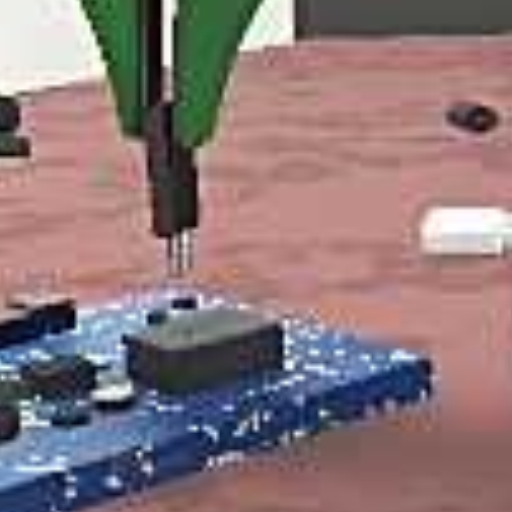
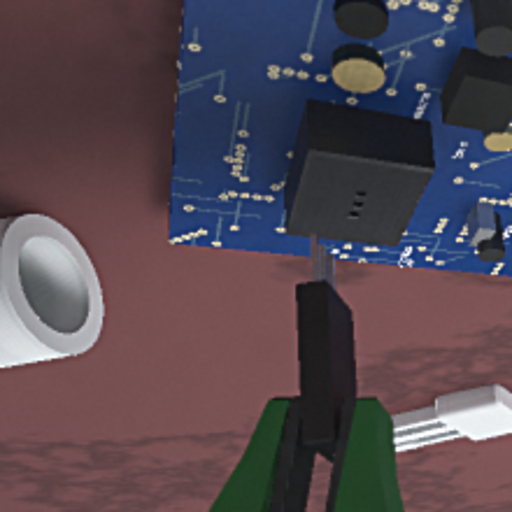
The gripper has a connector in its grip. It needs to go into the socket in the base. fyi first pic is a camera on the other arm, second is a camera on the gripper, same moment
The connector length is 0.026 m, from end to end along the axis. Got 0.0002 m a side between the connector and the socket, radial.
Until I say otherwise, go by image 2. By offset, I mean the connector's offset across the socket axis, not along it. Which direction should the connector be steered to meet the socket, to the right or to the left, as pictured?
It should be steered to the right.

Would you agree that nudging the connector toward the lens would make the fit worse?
Yes

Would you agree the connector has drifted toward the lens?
Yes

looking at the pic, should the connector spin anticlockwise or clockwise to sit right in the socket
clockwise

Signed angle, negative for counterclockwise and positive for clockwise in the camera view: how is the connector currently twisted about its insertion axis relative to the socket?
-29°

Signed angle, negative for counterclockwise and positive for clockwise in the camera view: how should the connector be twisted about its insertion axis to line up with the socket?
29°
